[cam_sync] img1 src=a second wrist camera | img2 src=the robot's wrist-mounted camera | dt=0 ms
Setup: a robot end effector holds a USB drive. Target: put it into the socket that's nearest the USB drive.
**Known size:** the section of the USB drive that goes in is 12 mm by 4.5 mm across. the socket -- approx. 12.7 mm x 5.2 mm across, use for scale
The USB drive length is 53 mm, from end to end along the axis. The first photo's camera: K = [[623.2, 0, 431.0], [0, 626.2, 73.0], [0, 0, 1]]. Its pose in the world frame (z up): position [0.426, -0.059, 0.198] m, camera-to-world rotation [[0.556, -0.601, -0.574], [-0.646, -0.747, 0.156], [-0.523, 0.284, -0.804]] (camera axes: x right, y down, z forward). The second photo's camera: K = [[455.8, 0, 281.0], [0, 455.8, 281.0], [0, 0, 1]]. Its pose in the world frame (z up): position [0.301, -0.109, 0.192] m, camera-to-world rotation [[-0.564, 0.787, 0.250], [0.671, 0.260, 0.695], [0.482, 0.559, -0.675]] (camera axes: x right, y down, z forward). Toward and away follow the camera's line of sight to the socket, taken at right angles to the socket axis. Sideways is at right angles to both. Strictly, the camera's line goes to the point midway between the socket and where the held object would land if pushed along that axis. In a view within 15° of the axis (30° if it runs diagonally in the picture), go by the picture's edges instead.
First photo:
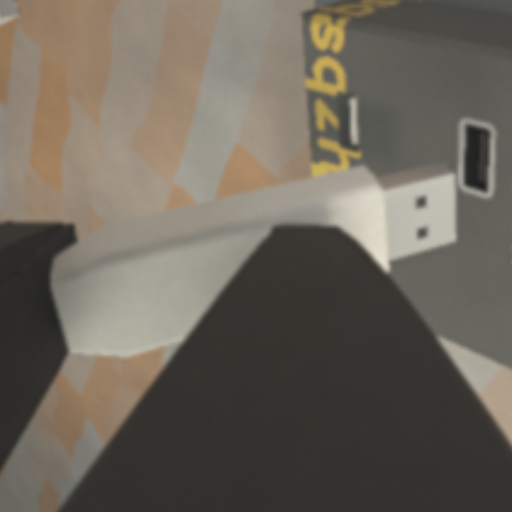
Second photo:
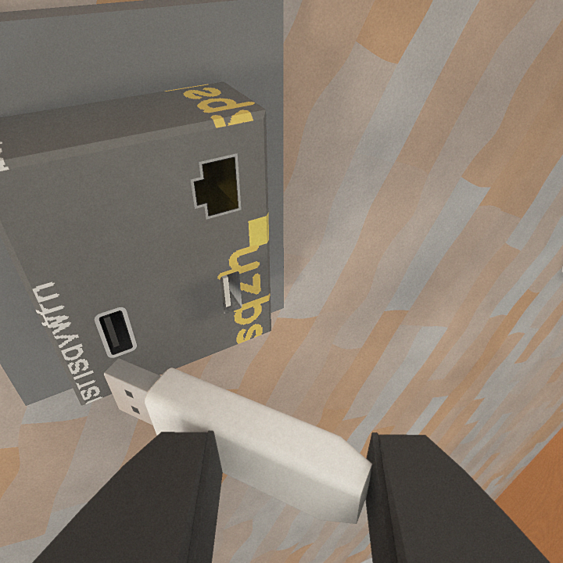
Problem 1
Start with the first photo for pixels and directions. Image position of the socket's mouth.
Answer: (476, 158)
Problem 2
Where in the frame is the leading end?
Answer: (450, 201)
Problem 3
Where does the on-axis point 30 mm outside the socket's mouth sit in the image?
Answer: (376, 243)
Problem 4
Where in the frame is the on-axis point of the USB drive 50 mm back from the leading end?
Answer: (91, 297)
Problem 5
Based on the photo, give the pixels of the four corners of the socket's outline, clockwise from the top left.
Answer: (464, 122), (491, 128), (488, 193), (462, 186)
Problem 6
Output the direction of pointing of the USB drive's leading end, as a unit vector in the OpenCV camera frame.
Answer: [0.91, -0.16, 0.37]
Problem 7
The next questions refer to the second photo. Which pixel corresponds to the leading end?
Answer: (118, 384)
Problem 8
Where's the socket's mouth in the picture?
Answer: (116, 333)
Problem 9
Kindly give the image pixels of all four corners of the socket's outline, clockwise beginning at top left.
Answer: (98, 317), (121, 309), (133, 347), (111, 355)
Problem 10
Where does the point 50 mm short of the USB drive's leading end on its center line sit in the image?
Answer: (346, 486)
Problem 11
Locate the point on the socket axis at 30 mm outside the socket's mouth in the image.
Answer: (154, 435)
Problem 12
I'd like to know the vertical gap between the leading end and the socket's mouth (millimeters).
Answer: 14.9 mm
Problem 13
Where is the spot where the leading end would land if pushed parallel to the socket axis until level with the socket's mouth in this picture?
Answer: (102, 338)
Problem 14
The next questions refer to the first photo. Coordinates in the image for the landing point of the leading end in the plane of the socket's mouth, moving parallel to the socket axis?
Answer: (492, 162)
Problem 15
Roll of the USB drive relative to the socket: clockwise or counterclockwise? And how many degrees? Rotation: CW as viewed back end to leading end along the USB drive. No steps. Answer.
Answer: counterclockwise, 1°
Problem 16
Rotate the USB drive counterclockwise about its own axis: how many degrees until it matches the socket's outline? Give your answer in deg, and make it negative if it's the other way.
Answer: -1
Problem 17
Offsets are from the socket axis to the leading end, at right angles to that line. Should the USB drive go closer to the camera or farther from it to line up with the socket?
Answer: Farther
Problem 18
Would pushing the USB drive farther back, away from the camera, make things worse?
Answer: No
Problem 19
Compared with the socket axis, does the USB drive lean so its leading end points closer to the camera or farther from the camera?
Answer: closer
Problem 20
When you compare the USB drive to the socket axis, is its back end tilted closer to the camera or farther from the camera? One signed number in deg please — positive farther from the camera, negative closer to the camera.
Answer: 25
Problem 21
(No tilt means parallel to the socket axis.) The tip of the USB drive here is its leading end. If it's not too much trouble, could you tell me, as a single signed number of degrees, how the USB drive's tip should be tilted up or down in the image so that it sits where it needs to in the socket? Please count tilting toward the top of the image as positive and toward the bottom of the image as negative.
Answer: +24°
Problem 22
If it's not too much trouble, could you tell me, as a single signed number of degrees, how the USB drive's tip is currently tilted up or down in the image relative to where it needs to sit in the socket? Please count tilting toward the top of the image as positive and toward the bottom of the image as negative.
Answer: -24°
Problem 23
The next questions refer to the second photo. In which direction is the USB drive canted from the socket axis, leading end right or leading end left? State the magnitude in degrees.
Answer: left, 34°
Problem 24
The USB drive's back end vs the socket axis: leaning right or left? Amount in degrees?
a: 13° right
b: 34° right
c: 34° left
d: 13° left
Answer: b
